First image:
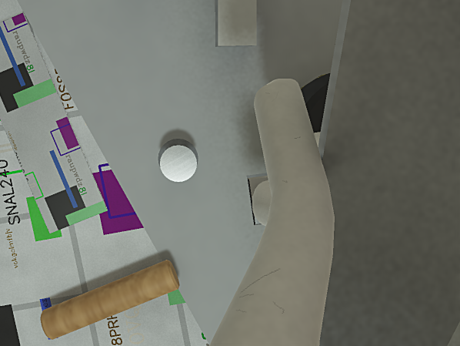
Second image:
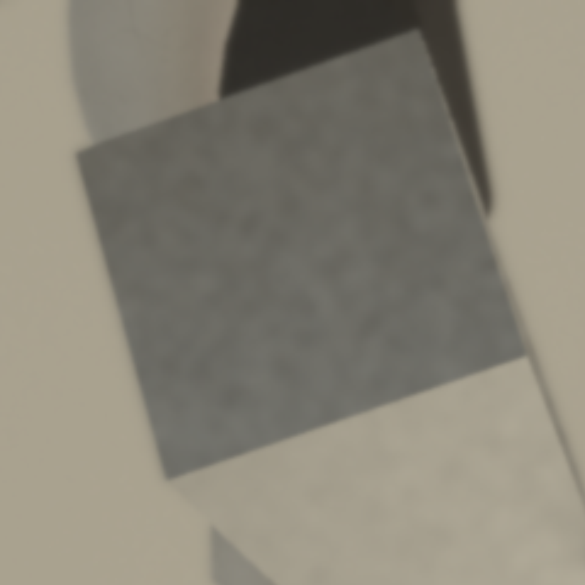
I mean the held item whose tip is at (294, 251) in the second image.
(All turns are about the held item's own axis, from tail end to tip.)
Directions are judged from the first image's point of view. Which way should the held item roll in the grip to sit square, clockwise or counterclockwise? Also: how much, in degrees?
counterclockwise, 17°
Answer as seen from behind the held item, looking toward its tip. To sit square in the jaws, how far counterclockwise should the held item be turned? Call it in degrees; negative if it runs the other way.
17
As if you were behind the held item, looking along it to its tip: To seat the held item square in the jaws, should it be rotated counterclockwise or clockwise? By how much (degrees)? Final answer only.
counterclockwise, 17°
